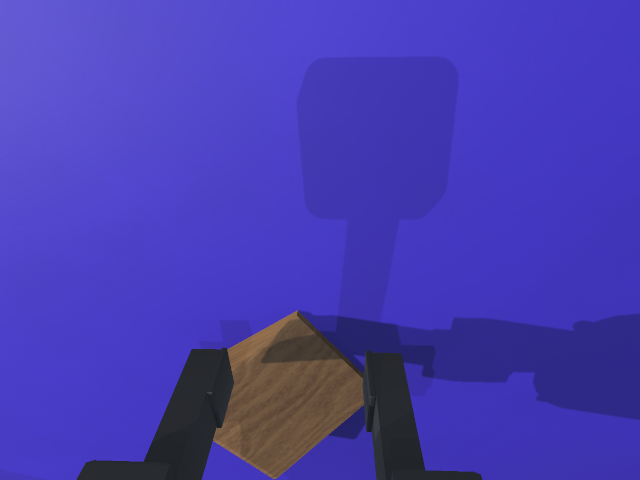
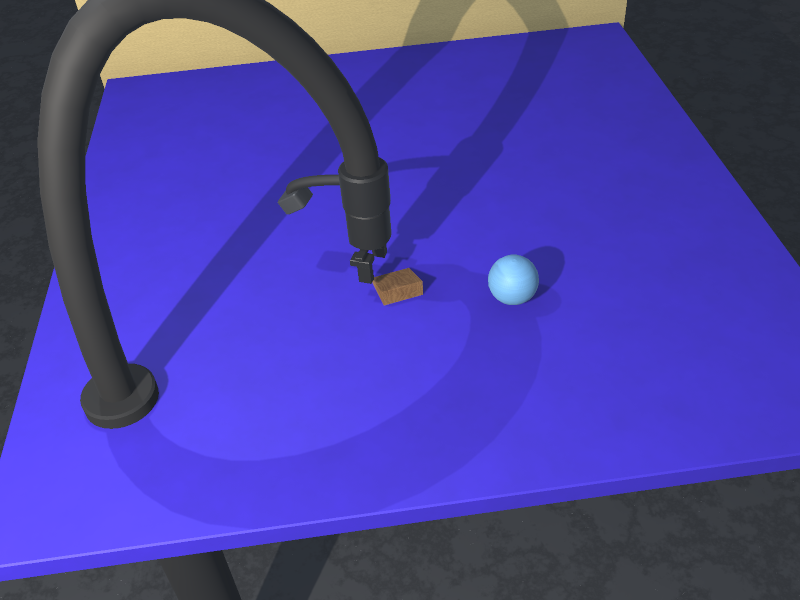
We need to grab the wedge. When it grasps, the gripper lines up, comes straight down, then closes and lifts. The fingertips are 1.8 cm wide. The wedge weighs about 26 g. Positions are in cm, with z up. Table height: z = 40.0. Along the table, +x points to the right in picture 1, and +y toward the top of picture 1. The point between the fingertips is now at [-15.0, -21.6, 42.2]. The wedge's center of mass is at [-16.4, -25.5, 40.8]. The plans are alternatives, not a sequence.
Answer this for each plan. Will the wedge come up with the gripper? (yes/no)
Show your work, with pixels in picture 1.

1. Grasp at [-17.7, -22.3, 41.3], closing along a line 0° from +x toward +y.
Open fingertips: [169, 356] and [289, 358]
Their height above the table: 1.3 cm
Way in: clear.
The fingers overlap it by 0.3 cm from their tips.
They meet a corner or a slope.
That's too steep for friction to hold.
Answer: no

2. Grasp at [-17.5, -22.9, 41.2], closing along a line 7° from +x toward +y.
Open fingertips: [181, 369] and [295, 362]
Their height above the table: 1.2 cm
Way in: clear.
The fingers overlap it by 0.9 cm from their tips.
They meet a corner or a slope.
That's too steep for friction to hold.
Answer: no
